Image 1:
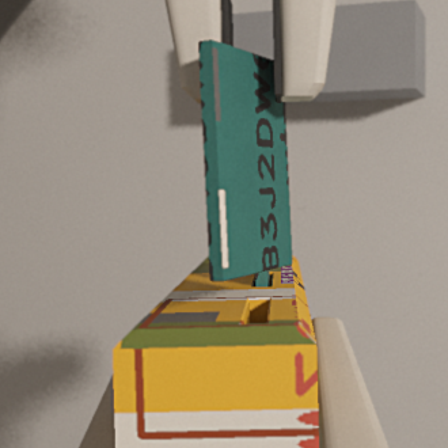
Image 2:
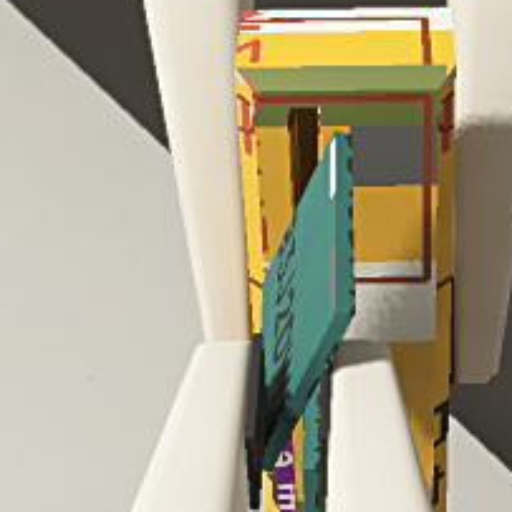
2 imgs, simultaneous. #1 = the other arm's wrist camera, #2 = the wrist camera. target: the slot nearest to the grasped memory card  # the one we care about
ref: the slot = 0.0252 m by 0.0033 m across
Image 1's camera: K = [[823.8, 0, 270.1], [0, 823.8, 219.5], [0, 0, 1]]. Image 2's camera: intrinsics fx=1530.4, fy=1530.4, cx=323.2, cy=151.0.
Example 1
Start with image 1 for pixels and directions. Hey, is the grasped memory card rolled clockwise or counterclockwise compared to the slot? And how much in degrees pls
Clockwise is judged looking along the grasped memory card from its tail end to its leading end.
23° clockwise
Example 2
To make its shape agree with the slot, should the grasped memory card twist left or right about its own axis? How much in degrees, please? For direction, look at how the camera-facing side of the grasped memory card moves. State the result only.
23° right
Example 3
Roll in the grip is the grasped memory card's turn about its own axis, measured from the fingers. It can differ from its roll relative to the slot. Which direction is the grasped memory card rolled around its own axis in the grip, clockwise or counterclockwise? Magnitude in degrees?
23° clockwise
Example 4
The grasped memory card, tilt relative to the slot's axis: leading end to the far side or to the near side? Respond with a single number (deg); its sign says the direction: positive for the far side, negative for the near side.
-1
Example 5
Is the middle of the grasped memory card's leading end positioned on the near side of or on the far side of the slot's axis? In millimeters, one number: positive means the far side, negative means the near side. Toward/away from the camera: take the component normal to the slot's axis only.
-2
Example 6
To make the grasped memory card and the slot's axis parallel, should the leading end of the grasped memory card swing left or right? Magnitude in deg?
1° left
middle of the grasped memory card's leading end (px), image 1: (254, 272)
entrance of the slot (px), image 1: (257, 309)
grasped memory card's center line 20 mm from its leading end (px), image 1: (248, 135)
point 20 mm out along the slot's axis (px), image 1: (253, 175)
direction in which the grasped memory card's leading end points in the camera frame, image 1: [0.05, 1.00, 0.03]
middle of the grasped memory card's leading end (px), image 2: (305, 208)
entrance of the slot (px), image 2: (307, 195)
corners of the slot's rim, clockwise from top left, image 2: (289, 109), (317, 108), (323, 275), (297, 275)
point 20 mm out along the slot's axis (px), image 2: (301, 298)
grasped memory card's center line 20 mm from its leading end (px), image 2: (303, 318)
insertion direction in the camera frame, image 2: [0.02, -0.56, 0.83]
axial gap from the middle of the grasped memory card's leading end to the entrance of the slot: 6 mm
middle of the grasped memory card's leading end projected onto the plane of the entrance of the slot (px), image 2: (307, 181)
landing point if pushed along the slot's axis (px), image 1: (256, 311)
